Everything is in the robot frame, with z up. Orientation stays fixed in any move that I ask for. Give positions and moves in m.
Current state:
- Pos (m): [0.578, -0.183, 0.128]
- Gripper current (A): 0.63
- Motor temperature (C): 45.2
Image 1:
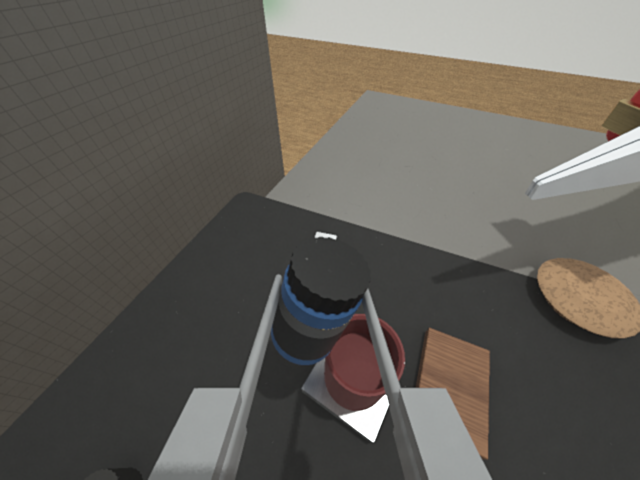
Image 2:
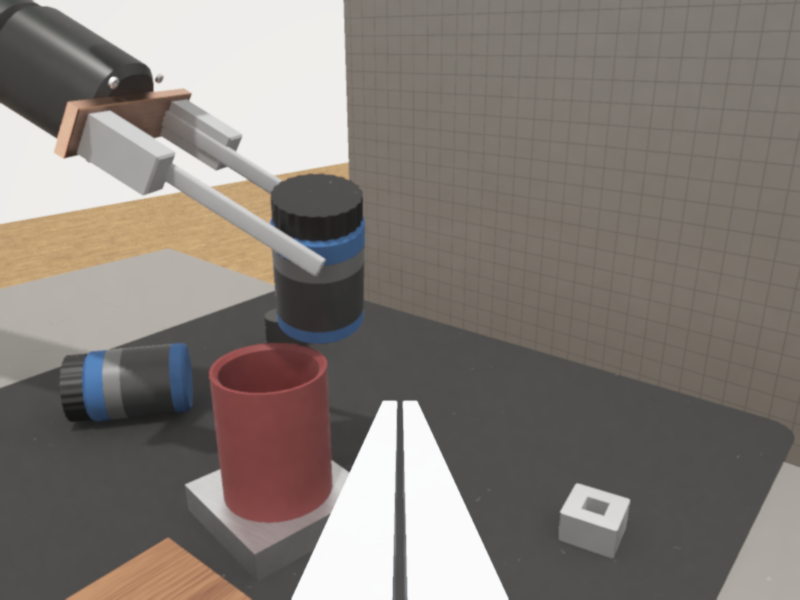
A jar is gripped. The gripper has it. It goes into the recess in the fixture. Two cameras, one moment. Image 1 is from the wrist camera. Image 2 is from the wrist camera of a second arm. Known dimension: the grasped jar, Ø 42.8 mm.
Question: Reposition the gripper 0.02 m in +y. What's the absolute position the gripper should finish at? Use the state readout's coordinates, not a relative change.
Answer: [0.578, -0.163, 0.128]
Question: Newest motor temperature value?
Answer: 45.2 C
